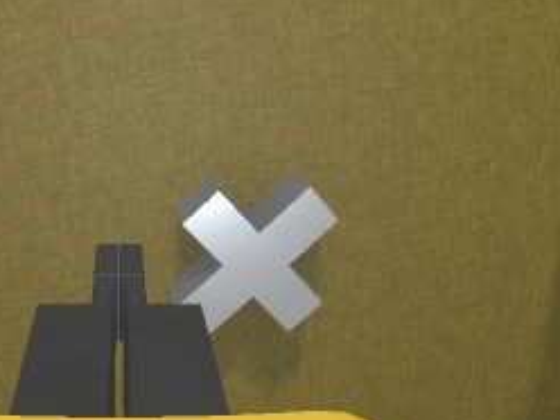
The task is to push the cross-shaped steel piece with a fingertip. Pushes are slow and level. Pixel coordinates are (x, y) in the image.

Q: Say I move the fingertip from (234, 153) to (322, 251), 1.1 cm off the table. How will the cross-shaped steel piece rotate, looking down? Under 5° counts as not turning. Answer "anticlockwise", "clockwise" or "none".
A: clockwise
